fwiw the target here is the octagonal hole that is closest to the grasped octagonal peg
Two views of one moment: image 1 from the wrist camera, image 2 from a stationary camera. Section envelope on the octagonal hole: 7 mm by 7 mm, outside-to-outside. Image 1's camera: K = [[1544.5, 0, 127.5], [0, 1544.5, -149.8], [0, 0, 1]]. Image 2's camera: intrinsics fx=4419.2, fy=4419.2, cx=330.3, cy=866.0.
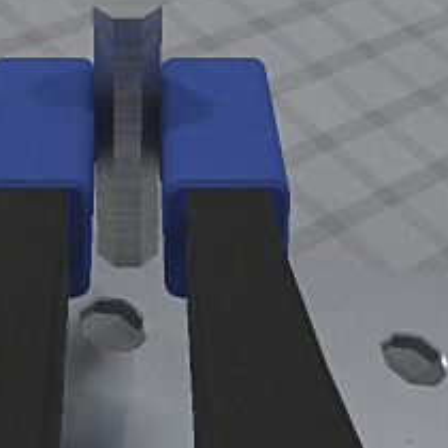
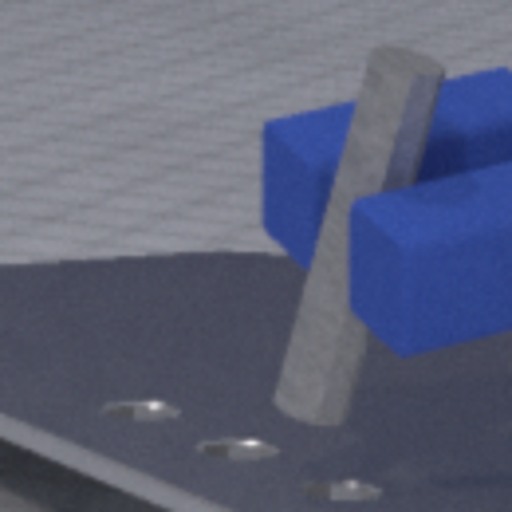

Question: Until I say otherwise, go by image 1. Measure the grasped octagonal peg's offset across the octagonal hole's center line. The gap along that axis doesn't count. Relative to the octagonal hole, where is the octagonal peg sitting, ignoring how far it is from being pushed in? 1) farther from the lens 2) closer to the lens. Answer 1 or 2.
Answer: 1
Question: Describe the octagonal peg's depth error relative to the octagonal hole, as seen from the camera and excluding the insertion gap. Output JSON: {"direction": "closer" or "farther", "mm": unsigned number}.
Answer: {"direction": "farther", "mm": 3.7}
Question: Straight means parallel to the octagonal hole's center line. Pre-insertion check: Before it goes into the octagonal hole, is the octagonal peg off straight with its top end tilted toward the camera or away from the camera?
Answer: Its top end is tilted 9° toward the camera.
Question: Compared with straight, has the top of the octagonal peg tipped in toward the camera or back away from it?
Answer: It has tipped 9 degrees in toward the camera.
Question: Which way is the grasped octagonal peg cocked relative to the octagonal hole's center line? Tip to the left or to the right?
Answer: Right
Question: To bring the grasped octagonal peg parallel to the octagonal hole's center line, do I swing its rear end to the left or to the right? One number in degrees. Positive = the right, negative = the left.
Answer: +12
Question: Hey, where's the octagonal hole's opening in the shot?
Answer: (113, 324)
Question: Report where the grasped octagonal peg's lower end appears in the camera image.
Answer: (127, 243)
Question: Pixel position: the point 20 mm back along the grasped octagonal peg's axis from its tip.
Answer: (127, 106)
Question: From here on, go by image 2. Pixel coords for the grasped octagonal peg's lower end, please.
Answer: (310, 409)
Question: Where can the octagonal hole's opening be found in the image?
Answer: (339, 490)
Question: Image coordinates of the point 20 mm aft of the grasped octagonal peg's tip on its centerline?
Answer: (366, 208)
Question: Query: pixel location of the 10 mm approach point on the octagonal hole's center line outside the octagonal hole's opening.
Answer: (346, 384)
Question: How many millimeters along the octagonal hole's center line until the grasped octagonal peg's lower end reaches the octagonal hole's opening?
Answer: 8.0 mm
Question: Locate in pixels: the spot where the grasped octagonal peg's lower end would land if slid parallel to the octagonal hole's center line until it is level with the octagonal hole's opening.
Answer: (305, 494)
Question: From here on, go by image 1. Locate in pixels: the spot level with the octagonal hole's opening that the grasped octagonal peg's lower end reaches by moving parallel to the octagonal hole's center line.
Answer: (110, 296)
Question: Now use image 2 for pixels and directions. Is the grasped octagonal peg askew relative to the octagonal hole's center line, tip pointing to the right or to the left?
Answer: Left
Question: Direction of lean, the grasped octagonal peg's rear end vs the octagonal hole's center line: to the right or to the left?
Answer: Right
